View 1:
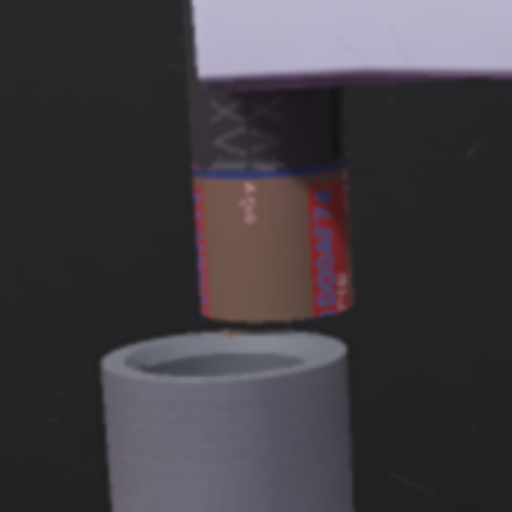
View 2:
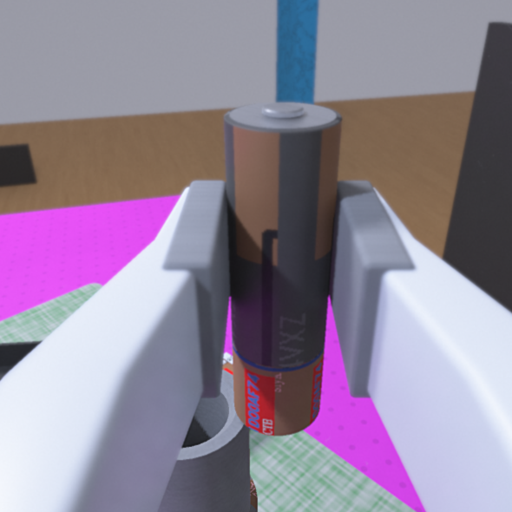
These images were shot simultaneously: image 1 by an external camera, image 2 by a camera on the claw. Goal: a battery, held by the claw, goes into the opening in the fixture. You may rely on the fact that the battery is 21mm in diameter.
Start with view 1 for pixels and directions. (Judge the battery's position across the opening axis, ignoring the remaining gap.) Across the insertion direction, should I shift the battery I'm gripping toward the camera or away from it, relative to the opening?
I should shift it toward the camera.

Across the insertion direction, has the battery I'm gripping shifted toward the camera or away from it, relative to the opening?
It has shifted away from the camera.

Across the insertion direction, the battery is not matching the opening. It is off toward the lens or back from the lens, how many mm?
Back from the lens, 21.5 mm.

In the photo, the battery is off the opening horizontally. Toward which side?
The right side
